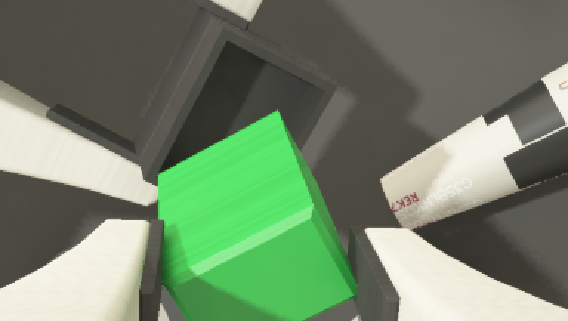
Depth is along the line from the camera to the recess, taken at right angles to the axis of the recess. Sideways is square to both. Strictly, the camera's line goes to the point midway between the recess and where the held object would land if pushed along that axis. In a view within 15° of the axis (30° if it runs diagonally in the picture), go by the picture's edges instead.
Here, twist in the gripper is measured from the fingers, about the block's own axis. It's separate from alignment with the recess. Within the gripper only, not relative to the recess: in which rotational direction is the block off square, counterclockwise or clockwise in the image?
Counterclockwise

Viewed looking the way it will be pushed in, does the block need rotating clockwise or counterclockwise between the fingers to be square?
clockwise

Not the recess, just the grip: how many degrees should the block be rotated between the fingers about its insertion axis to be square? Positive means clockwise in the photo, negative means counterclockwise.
31°

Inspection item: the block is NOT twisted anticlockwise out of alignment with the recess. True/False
True

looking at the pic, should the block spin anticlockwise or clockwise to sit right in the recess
anticlockwise

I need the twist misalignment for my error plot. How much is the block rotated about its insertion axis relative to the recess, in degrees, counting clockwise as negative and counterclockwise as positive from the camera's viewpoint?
-33°

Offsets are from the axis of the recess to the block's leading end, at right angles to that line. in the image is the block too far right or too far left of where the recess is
too far left

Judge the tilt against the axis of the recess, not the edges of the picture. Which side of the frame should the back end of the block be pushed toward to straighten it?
Right

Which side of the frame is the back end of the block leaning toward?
Left

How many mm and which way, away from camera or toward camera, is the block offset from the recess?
1.1 mm away from the camera.

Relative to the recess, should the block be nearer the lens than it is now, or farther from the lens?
Nearer
